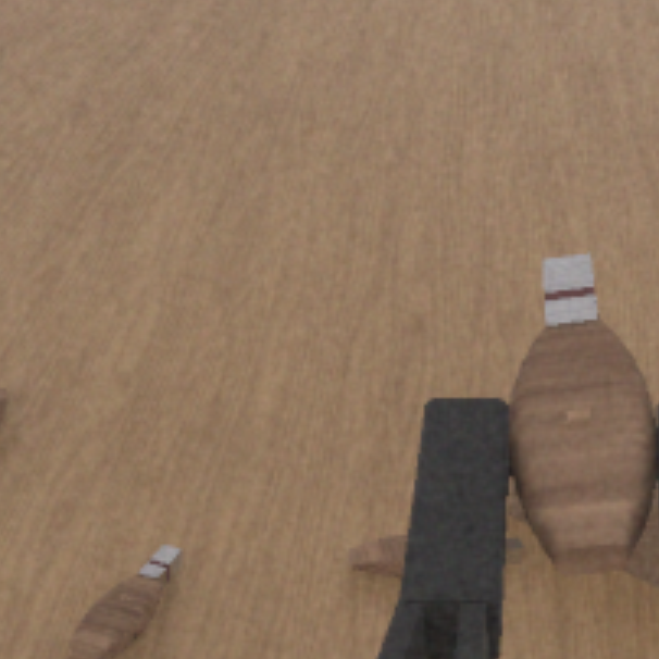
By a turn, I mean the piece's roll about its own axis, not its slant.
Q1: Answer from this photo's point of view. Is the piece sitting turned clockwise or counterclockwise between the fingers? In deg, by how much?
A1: counterclockwise, 7°
